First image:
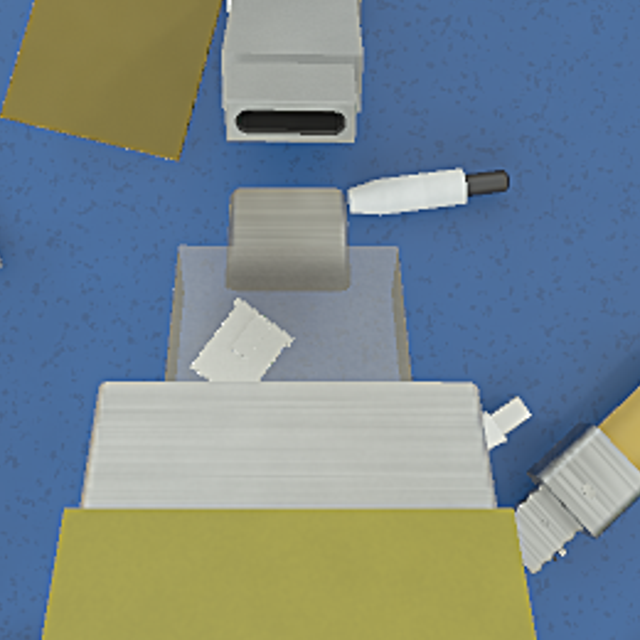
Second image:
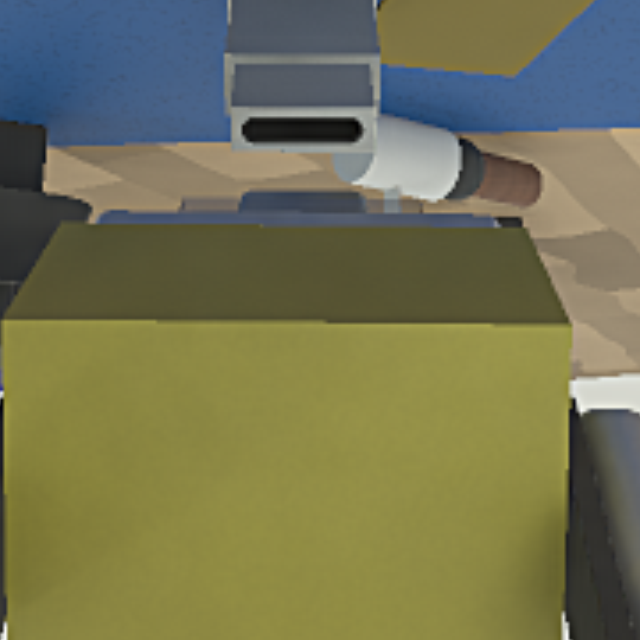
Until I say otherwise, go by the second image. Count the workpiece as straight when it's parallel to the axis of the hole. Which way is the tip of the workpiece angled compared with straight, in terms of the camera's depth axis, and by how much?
Away from the camera, 13°

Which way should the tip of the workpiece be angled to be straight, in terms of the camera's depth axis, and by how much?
Toward the camera, 13°

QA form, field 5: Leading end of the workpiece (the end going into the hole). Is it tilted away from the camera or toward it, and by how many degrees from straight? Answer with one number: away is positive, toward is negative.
13°

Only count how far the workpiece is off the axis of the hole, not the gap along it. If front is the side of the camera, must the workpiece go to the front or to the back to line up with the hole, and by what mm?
To the back, 0.9 mm.

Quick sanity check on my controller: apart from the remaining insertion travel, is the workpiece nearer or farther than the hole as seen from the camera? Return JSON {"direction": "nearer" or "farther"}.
{"direction": "nearer"}

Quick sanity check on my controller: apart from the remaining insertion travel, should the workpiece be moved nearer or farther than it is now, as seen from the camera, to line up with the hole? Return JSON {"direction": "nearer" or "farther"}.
{"direction": "farther"}
